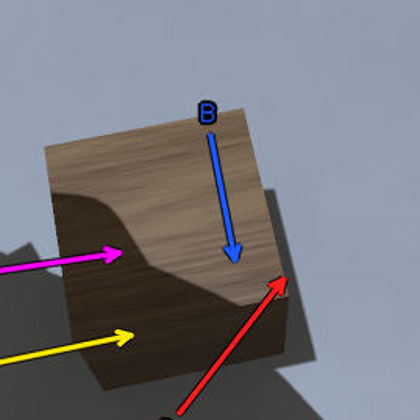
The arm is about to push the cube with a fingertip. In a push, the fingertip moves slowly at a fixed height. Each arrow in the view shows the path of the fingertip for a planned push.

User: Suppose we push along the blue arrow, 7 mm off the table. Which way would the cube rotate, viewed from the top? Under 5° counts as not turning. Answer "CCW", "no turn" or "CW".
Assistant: CW
